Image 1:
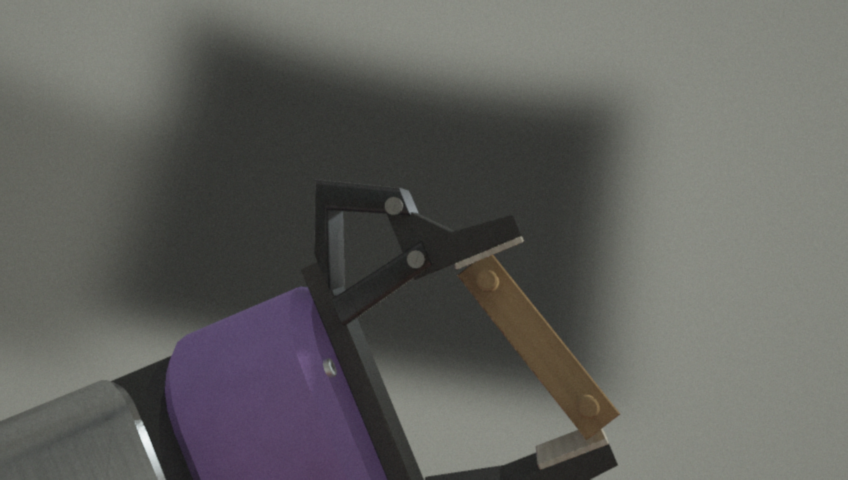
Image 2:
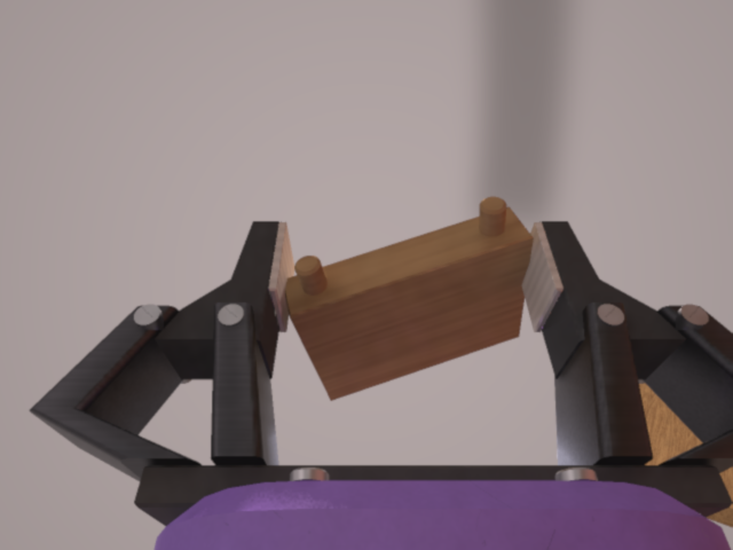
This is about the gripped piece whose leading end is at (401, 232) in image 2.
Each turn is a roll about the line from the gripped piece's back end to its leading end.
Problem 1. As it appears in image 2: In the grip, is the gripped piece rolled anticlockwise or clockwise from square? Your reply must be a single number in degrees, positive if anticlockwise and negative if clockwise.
15.8
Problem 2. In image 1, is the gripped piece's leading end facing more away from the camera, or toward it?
Toward
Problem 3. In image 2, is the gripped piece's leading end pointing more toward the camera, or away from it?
Toward
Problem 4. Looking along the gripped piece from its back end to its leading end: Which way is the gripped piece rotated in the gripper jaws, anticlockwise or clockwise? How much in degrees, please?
Clockwise, 15.8 degrees
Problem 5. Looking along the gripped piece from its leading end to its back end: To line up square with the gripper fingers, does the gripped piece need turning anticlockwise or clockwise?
Clockwise
